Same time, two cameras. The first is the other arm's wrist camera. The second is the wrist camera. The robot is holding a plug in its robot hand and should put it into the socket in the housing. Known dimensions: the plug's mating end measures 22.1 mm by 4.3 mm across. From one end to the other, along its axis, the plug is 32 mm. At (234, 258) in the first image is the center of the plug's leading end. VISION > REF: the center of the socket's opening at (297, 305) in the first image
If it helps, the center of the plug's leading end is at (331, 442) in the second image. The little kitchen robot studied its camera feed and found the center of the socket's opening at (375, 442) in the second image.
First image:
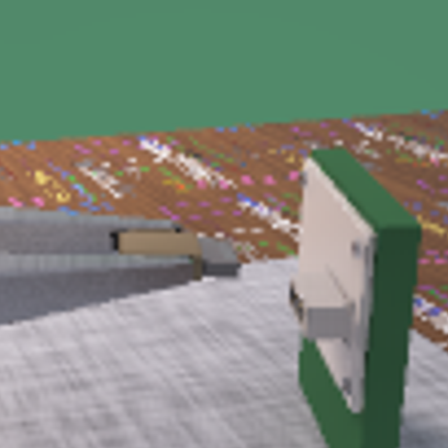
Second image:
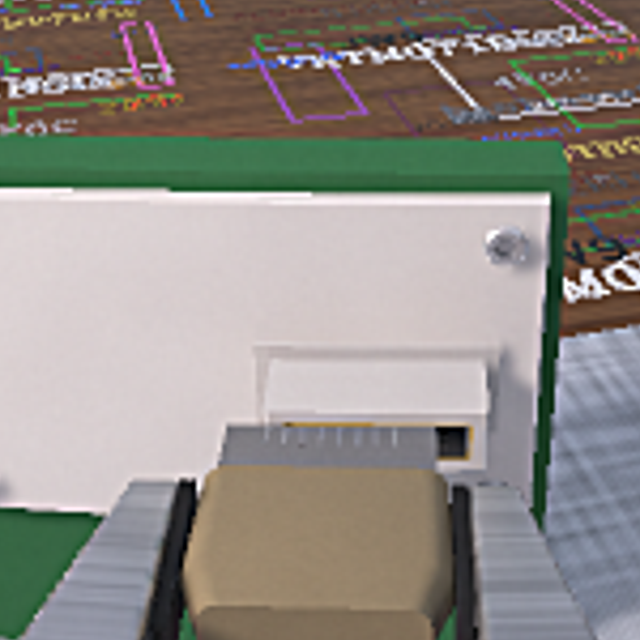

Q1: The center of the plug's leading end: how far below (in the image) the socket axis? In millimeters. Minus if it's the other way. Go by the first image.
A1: -14
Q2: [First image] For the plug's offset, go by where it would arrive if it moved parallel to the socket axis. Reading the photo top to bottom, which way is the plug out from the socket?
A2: Toward the top
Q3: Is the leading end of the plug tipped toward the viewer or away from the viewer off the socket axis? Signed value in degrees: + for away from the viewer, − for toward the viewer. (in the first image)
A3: 1
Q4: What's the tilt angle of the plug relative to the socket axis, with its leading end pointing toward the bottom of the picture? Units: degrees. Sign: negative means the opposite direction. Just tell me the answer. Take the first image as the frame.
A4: 4
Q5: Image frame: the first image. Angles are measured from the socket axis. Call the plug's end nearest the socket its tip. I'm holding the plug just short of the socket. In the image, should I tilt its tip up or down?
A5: Up
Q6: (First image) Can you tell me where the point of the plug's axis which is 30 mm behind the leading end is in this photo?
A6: (127, 253)
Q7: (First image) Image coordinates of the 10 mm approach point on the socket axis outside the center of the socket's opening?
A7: (262, 306)
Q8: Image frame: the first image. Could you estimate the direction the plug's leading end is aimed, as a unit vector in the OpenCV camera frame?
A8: [0.99, 0.02, 0.12]
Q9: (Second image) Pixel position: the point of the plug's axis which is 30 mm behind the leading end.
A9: (314, 622)
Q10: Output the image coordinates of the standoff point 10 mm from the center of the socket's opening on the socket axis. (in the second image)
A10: (374, 492)
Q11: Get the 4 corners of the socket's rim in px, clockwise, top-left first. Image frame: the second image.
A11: (282, 425), (469, 426), (467, 457), (284, 456)
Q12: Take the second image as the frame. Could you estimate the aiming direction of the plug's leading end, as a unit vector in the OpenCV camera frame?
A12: [0.02, -0.27, 0.96]
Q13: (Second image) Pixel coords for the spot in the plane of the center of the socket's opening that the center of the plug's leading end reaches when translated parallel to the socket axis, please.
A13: (338, 354)
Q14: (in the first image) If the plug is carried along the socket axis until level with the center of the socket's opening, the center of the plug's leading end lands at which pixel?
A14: (297, 256)
